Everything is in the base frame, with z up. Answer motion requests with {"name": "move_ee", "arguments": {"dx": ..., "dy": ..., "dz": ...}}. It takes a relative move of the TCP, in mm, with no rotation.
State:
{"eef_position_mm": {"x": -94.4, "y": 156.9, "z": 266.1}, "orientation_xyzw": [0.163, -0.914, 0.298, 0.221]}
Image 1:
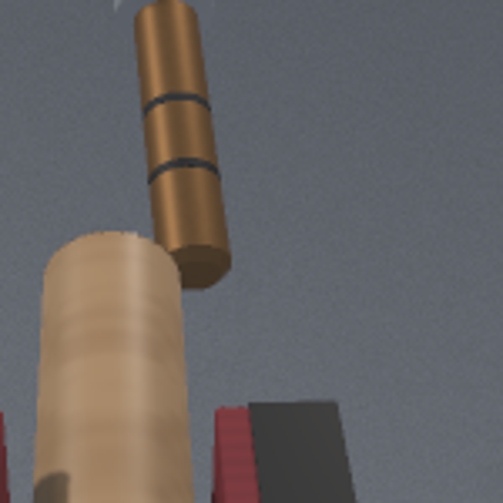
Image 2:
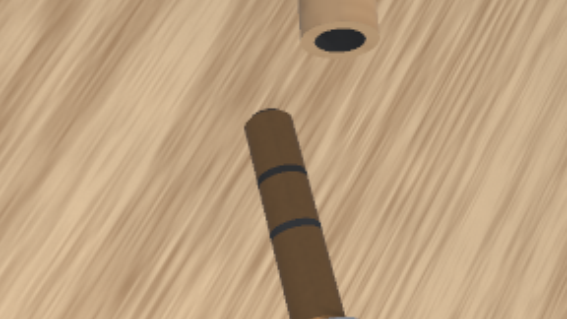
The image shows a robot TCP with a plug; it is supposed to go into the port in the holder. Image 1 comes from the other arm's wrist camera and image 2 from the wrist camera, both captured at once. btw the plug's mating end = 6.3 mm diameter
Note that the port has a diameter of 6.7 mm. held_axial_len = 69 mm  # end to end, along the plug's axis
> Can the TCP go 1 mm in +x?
{"name": "move_ee", "arguments": {"dx": 1.0, "dy": 0.0, "dz": 0.0}}
